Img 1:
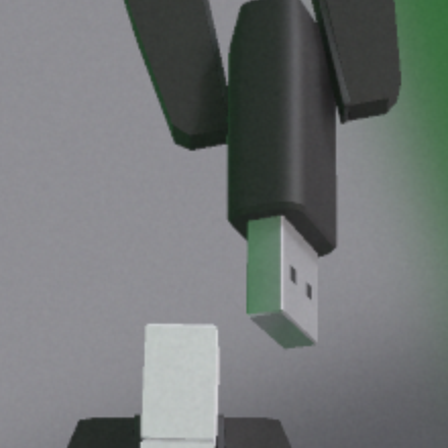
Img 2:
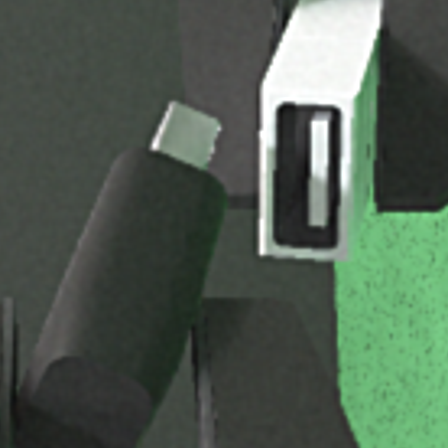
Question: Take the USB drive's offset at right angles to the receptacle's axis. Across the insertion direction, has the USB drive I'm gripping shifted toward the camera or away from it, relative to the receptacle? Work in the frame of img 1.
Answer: It has shifted toward the camera.
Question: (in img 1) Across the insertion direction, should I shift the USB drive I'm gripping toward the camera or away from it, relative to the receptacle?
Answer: I should shift it away from the camera.
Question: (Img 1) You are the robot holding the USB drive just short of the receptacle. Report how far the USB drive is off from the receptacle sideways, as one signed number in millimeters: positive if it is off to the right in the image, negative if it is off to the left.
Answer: +11.5 mm
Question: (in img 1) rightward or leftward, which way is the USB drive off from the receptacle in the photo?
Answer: rightward
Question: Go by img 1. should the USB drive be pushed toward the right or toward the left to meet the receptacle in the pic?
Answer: toward the left
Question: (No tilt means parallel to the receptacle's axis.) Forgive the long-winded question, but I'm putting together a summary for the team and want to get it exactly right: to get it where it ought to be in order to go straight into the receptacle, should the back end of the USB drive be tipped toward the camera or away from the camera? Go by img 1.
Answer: Toward
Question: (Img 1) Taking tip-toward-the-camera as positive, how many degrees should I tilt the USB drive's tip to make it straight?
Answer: -6 degrees
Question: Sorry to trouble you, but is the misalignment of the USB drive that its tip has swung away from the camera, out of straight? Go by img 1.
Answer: No
